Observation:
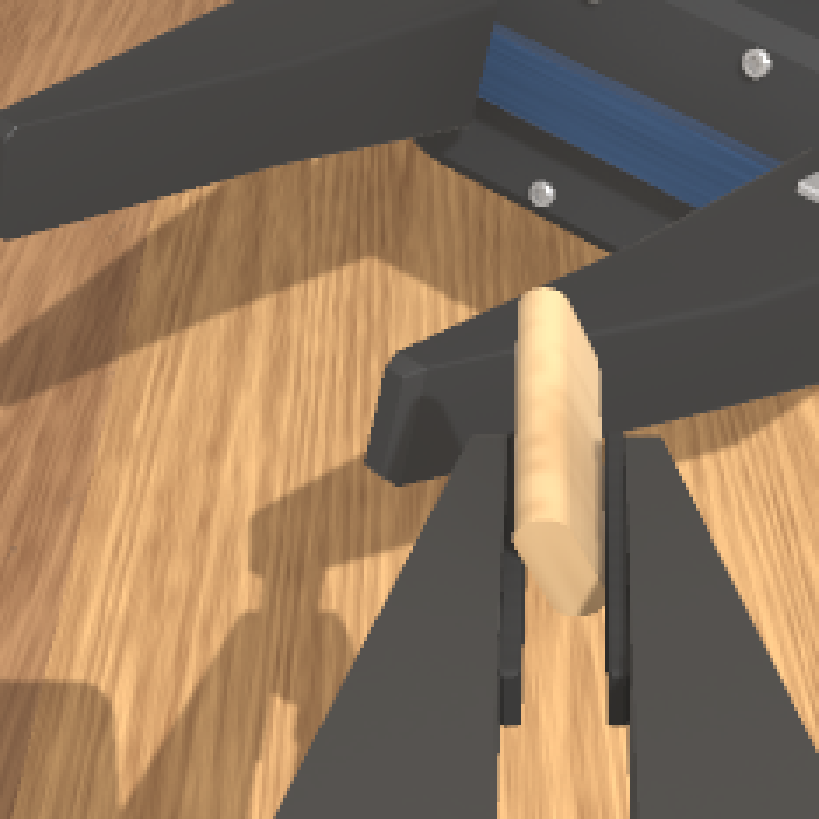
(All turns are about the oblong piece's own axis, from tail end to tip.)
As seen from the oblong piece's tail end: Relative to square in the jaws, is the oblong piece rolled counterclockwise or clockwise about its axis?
counterclockwise
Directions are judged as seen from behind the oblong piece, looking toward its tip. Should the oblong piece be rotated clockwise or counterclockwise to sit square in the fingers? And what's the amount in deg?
clockwise, 22°
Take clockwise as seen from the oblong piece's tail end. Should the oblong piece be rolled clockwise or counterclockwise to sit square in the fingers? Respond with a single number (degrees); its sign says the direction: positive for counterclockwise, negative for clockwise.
-22
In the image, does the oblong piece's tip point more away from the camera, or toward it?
away
